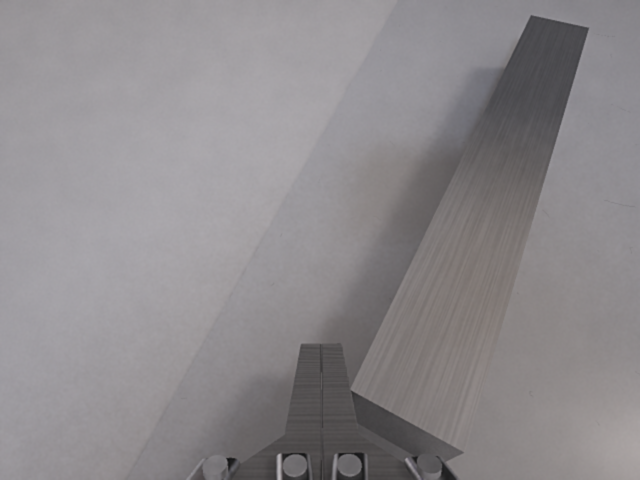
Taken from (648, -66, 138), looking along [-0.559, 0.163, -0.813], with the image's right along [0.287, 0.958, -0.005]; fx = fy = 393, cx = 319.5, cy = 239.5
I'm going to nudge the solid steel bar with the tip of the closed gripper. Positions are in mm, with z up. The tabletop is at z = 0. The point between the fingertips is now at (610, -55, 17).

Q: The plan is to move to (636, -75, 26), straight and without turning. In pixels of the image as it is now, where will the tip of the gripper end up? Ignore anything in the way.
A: (272, 479)

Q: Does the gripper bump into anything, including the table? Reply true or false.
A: false

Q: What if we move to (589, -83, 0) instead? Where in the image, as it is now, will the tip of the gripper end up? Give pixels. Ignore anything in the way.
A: (230, 346)

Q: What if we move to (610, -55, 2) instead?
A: (321, 381)
